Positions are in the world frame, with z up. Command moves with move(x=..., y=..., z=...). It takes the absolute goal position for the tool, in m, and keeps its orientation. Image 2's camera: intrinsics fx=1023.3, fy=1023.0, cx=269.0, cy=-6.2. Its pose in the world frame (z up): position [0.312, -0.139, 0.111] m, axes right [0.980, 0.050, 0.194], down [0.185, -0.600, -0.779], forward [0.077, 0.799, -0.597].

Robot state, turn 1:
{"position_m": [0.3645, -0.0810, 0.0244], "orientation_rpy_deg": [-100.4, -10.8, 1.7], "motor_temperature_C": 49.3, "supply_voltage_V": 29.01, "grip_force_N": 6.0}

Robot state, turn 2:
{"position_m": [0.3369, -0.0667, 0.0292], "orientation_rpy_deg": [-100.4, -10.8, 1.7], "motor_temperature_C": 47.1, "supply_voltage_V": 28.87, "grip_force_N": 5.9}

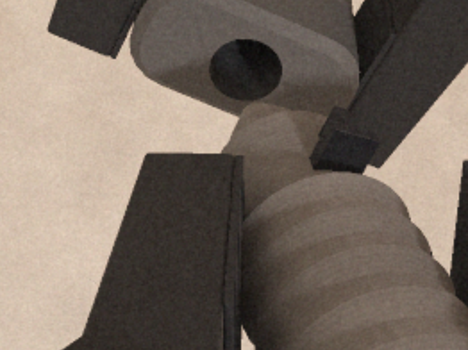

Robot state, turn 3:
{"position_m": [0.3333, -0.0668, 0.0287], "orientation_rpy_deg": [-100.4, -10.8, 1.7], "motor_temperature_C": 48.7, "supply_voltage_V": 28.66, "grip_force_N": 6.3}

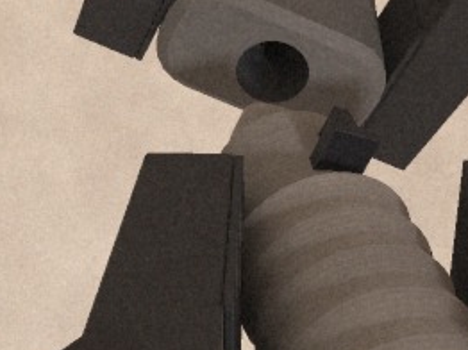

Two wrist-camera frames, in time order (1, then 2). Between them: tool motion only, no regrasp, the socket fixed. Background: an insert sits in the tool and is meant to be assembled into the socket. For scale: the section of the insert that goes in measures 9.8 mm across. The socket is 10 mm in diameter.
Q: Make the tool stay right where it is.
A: move(x=0.3333, y=-0.0668, z=0.0287)

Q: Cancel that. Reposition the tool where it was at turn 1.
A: move(x=0.3645, y=-0.0810, z=0.0244)
